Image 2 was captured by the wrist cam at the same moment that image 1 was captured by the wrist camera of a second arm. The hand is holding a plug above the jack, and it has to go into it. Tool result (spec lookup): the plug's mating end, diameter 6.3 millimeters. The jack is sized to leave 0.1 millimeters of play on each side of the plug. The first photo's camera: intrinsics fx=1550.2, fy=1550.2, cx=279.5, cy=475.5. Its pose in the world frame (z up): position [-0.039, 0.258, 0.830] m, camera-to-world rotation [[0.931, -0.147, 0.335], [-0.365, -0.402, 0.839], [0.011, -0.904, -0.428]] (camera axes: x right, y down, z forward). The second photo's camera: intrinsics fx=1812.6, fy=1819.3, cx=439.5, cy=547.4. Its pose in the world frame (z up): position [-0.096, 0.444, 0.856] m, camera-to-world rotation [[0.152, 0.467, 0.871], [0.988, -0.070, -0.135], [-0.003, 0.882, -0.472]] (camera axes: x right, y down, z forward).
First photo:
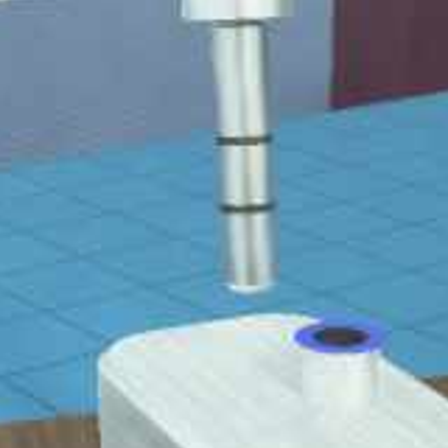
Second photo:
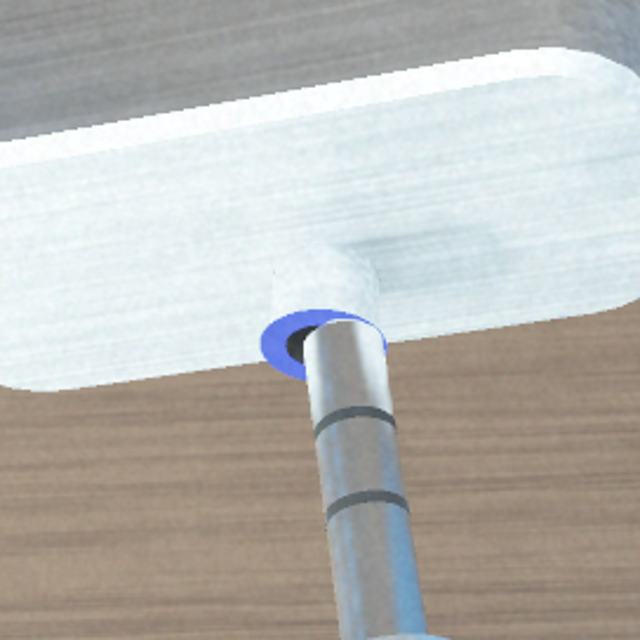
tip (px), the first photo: (251, 288)
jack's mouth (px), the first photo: (340, 337)
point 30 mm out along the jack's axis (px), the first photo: (348, 77)
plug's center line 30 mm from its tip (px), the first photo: (238, 17)
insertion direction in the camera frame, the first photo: [-0.01, 0.90, 0.43]
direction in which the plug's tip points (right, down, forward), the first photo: [0.04, 0.95, 0.30]
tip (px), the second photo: (341, 335)
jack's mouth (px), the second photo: (323, 346)
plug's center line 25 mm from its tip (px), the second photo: (381, 612)
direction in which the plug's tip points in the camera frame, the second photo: [-0.14, -0.86, 0.49]
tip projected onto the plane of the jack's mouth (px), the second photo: (343, 274)
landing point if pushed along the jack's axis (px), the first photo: (251, 336)
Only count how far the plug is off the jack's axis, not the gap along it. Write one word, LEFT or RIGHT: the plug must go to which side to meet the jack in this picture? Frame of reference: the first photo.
RIGHT
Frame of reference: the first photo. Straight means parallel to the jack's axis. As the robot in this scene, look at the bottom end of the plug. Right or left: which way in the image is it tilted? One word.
right
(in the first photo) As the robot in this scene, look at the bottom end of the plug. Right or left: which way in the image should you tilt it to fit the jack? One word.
left
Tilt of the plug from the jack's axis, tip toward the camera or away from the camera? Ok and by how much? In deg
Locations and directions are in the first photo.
toward, 8 deg
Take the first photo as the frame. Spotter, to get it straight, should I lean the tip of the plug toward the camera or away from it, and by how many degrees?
Away from the camera, 8°
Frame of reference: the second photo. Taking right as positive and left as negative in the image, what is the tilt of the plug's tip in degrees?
-8°
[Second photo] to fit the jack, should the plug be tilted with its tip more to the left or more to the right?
right
